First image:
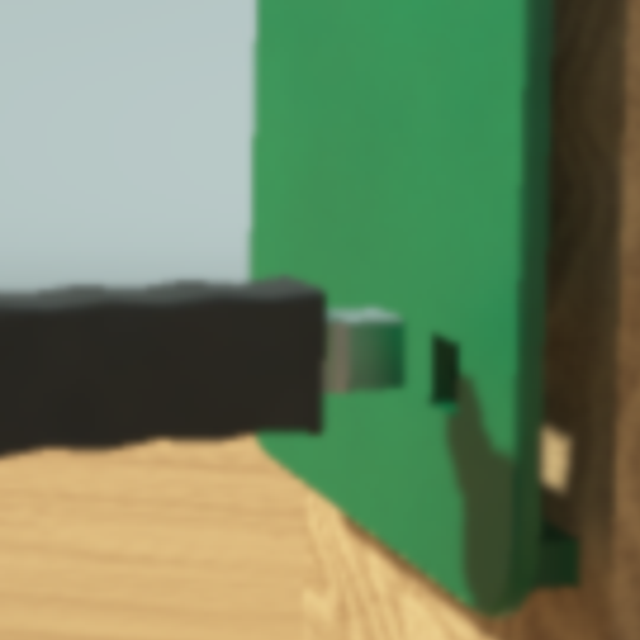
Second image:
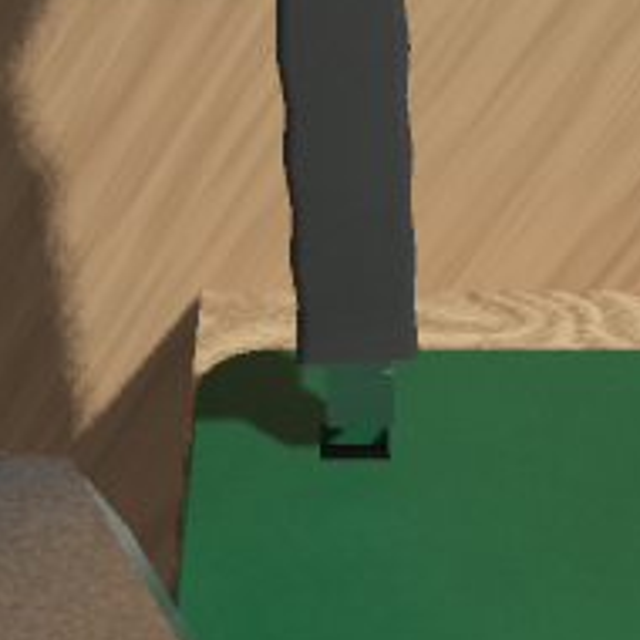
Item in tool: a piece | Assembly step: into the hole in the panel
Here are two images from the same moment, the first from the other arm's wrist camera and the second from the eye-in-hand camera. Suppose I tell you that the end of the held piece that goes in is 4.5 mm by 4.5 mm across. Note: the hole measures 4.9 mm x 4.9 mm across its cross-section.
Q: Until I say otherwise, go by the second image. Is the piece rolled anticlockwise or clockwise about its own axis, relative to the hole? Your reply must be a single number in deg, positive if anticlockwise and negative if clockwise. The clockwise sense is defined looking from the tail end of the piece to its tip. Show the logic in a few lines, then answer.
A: Across its tip, its midline runs from (328, 412) to (393, 409)
Matched to the hole, that would run from (328, 412) to (393, 409)
So it's rolled about 0°
So: 0

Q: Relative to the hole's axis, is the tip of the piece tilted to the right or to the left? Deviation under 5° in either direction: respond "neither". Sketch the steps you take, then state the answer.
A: Tip at (360, 411)
20 mm back along its center line: (347, 138)
If it were straight, that would be at (365, 138)
The difference has a component of 18.2 px to the left
At about 15.79 px/mm, that's 18.2 / 15.79 = 1.2 mm
Its tail end leans asin(1.2 / 20) = 3° that way, so its tip points to the right
So: neither

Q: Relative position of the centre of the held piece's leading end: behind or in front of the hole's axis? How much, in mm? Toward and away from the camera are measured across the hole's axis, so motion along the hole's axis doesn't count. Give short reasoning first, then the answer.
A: The second image: tip at (360, 411), hole at (354, 442)
The first image: tip at (392, 347), hole at (444, 374)
Let g be the gap along the axis, d the offset away from the second image's camera, and s the offset to the right in the second image
s ≈ 0.4 mm
In the second image it looks 2.2 mm out along the axis: 0.86 g + 0.52 d = 2.2
In the first image it looks -1.9 mm across the axis (down is positive): 0.97 d - 0.22 s = -1.9
Solving: g = 3.7 mm, d = -1.9 mm
So: in front, 1.9 mm
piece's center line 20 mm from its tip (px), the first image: (94, 366)
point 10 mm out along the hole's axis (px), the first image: (301, 381)
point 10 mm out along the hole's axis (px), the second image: (356, 316)
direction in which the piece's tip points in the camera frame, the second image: [0.06, 0.84, 0.54]
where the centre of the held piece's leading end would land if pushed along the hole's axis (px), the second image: (360, 456)
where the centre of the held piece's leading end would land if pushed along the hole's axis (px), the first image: (443, 345)
